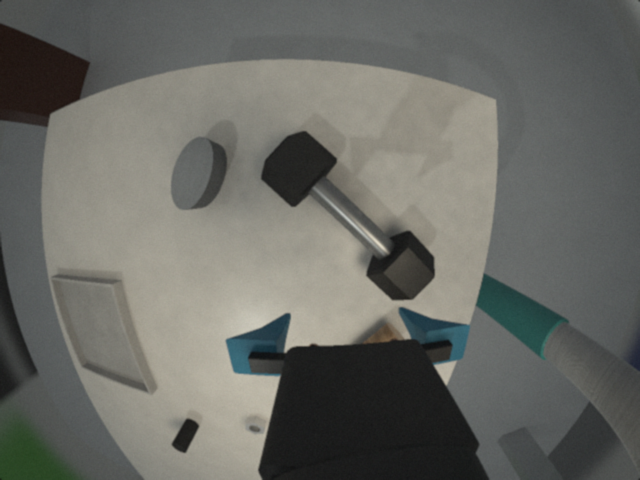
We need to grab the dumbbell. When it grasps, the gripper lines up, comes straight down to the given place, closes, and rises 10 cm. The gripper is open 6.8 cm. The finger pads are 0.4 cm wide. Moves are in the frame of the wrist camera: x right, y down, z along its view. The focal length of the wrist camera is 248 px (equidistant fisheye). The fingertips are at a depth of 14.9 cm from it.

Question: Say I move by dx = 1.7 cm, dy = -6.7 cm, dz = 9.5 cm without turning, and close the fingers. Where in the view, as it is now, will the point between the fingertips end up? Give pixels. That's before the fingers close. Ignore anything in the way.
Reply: [353, 217]

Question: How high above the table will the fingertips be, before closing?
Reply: 3.4 cm

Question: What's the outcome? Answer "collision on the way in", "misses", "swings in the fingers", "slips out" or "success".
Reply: slips out

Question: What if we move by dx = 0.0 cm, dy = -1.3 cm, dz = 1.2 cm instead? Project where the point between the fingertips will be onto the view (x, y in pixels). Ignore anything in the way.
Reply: [343, 290]

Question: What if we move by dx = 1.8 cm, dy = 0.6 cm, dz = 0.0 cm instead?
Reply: [373, 321]
